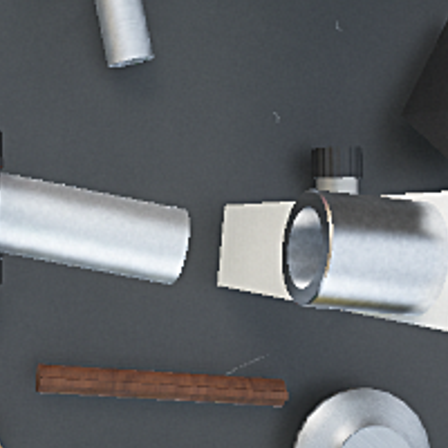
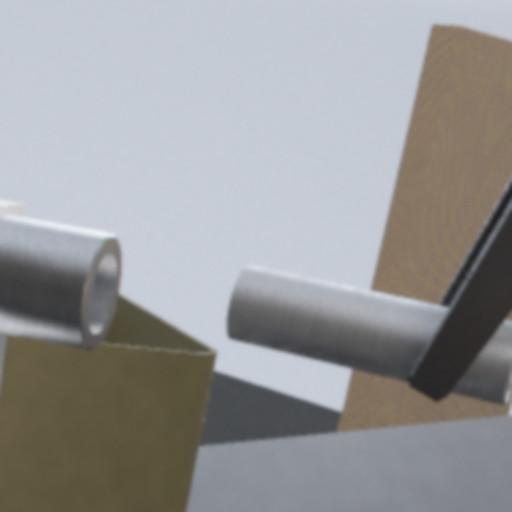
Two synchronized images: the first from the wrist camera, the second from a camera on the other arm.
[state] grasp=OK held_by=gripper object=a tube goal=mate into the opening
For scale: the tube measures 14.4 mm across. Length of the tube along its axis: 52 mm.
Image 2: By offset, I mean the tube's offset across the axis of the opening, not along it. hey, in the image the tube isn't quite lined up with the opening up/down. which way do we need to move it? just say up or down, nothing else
down
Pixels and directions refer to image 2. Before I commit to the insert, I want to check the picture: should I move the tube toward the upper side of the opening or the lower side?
Move it toward the lower side in the picture.
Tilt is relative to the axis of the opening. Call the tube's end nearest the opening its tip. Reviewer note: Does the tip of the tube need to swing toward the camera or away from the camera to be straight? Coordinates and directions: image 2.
The tip needs to swing 5° toward the camera.
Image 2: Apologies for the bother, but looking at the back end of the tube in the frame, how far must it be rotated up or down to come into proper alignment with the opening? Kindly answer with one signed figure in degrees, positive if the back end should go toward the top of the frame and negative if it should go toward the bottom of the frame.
+2°
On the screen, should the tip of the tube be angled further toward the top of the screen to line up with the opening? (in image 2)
No
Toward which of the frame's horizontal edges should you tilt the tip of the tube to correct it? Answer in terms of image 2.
Toward the bottom edge
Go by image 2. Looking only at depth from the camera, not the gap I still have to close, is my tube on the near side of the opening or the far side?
It's on the far side.
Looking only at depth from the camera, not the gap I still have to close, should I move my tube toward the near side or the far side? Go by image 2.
Toward the near side.
